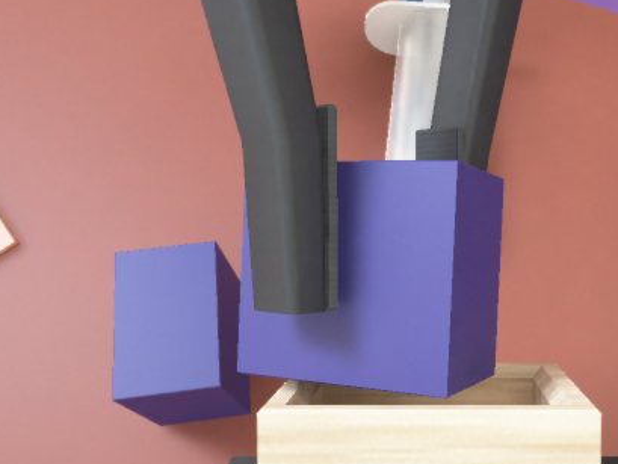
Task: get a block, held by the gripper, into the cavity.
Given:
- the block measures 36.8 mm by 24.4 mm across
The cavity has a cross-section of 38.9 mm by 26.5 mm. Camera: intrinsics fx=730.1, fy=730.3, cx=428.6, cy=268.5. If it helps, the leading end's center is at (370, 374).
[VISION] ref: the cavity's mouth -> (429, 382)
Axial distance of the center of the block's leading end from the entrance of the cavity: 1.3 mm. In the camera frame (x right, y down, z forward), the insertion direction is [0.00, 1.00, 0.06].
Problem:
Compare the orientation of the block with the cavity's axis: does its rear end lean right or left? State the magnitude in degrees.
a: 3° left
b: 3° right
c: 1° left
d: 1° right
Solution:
b
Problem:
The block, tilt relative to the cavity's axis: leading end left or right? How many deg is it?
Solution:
3° left
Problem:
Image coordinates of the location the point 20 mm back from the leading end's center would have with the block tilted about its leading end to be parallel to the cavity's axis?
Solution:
(370, 257)
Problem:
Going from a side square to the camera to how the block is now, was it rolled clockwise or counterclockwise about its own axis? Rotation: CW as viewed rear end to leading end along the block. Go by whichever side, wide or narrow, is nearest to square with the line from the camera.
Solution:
Clockwise
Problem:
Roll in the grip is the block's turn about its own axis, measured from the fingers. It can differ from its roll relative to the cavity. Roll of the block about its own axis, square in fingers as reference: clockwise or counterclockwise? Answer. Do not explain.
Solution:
Counterclockwise
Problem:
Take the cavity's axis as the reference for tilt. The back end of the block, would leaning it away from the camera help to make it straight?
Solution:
No
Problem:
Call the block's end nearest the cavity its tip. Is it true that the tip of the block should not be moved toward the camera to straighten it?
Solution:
Yes
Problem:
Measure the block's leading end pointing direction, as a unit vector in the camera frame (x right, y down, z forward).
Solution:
[-0.05, 1.00, 0.02]
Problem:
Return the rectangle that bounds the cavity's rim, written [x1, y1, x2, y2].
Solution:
[300, 367, 557, 401]
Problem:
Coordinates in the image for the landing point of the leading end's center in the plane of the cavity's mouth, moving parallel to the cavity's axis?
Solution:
(370, 381)
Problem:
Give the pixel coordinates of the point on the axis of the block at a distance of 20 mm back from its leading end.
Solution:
(375, 257)
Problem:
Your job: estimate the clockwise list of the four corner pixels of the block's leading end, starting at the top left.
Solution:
(237, 373), (314, 355), (494, 375), (446, 399)
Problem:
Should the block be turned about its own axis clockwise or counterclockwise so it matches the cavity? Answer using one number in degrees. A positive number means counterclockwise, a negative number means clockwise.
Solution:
22
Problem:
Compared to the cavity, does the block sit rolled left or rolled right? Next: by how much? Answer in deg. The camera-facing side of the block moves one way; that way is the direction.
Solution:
22° left
